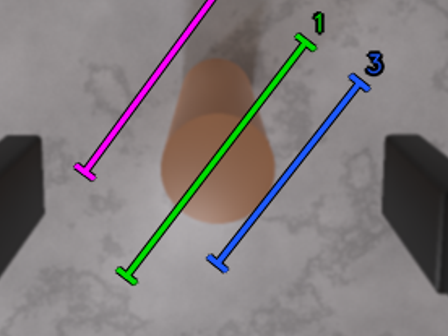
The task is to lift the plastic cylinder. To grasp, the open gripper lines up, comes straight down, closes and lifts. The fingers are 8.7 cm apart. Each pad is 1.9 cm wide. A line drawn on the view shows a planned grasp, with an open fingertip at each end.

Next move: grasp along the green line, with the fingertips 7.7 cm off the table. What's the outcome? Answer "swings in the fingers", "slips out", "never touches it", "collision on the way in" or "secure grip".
secure grip
